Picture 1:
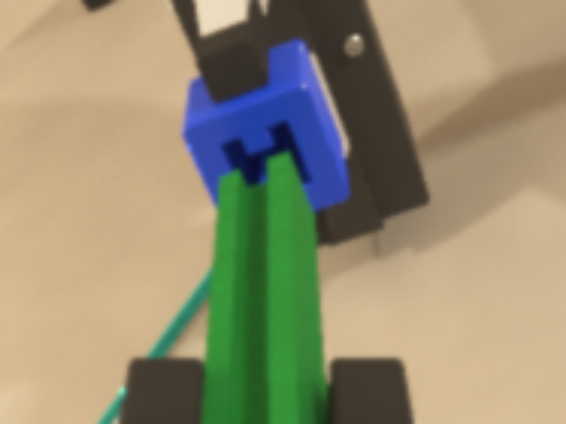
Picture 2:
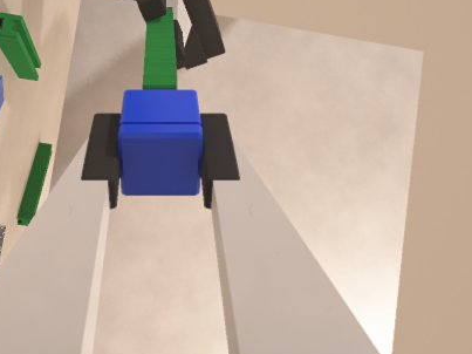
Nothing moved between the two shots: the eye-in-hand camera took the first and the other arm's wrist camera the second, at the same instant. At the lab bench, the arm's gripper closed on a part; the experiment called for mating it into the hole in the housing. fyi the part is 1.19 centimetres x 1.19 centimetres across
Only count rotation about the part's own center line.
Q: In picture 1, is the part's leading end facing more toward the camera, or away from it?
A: away
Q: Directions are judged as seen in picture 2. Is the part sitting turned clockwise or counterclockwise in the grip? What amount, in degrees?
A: 22° clockwise
